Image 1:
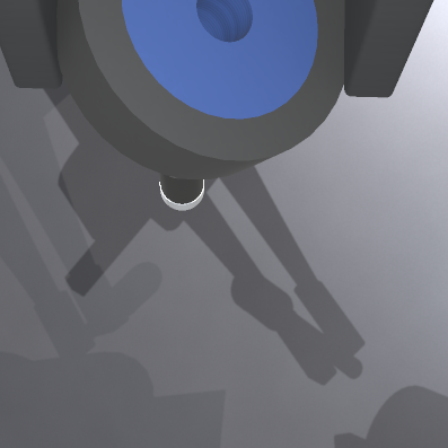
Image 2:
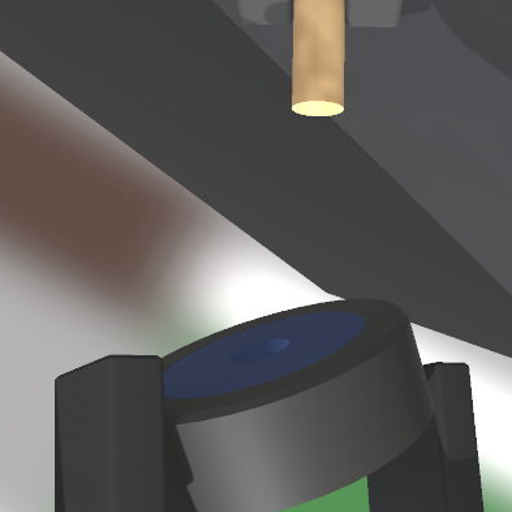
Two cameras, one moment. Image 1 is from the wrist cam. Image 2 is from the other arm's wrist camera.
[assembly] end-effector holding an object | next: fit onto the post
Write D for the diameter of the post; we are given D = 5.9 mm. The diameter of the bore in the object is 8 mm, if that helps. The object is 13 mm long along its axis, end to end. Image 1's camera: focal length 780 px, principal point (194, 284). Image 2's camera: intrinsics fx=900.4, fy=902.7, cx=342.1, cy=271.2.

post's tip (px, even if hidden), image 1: (175, 32)
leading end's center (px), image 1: (185, 46)
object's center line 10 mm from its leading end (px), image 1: (215, 19)
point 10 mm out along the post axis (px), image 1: (173, 3)
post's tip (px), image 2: (317, 108)
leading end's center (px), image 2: (259, 350)
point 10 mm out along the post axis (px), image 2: (316, 195)
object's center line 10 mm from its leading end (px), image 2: (282, 422)
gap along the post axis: 26.9 mm
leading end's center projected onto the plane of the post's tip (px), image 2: (263, 142)
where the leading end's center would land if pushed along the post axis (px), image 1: (187, 120)
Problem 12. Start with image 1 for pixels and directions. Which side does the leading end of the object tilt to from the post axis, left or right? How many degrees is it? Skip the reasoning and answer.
24° left
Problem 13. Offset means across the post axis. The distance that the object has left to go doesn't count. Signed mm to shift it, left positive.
1.6 mm
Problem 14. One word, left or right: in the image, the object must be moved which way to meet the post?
left
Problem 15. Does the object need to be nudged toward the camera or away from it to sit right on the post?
Away from it
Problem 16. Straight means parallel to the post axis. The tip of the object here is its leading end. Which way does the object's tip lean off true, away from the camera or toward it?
Away
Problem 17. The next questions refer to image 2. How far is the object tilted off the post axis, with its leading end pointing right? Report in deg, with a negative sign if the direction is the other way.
-18
